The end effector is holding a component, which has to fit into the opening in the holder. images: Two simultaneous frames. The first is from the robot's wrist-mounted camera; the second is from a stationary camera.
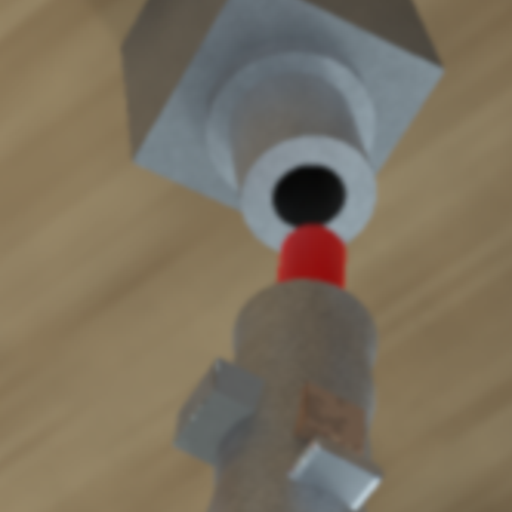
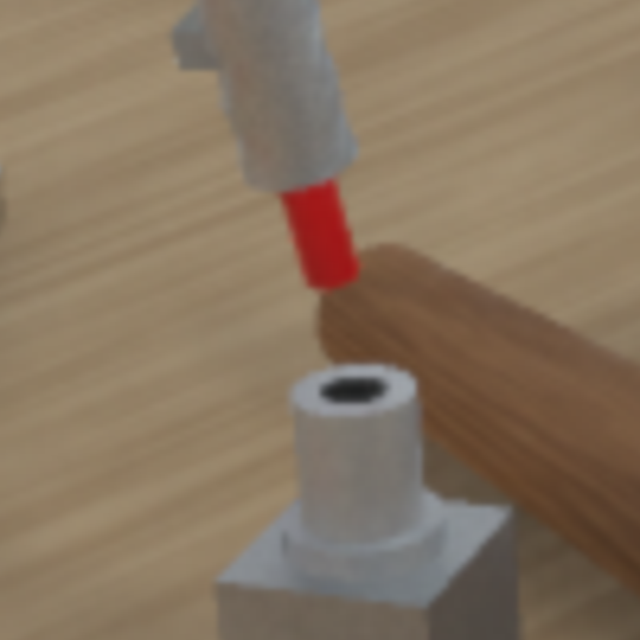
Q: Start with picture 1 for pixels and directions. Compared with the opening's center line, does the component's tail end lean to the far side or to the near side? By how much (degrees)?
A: 1° to the far side
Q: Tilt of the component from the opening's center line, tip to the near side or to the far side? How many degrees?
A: 1° to the near side
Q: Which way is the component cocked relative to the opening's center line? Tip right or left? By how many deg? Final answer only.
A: 11° right
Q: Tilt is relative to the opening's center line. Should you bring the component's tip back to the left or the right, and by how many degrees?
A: The left, 11°
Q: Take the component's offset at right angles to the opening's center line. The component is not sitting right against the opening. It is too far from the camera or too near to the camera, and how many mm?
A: Too near to the camera, by 1.3 mm.
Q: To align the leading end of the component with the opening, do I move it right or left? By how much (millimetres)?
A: 0.8 mm right
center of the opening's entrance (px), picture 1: [308, 196]
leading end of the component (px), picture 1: [313, 251]
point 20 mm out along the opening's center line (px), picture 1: [341, 315]
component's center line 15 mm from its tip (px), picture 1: [303, 358]
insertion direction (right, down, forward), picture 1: [-0.05, -0.51, 0.86]
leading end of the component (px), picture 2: [332, 276]
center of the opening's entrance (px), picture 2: [353, 390]
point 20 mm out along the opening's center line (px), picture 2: [339, 196]
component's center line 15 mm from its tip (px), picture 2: [293, 138]
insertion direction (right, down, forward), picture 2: [0.03, 0.92, 0.38]
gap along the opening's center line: 11.5 mm
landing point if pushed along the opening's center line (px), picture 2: [341, 387]
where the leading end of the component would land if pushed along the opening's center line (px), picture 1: [296, 187]
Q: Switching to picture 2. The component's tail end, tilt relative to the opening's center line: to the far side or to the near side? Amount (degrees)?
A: 4° to the near side
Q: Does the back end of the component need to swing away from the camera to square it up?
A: Yes
